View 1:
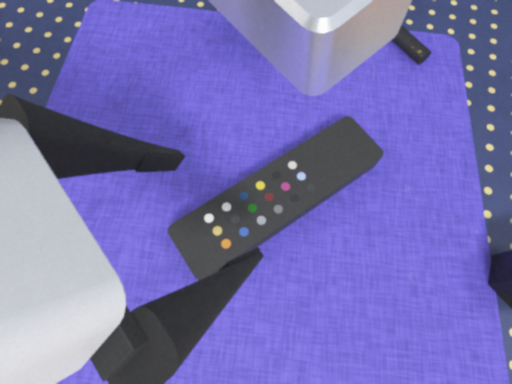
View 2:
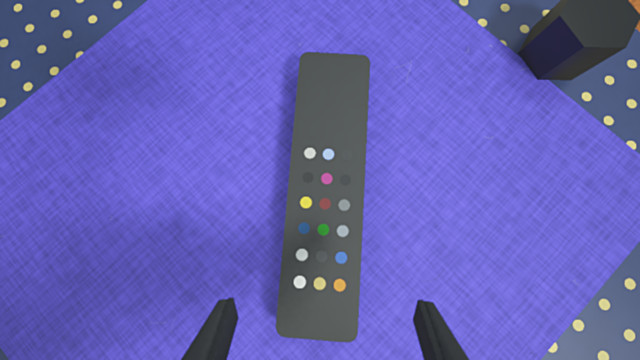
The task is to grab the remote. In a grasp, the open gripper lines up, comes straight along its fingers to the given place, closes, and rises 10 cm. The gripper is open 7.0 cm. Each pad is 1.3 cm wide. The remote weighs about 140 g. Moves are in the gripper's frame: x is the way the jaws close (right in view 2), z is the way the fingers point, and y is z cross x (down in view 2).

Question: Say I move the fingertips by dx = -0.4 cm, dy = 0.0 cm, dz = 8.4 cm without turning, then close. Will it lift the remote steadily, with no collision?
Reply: Yes
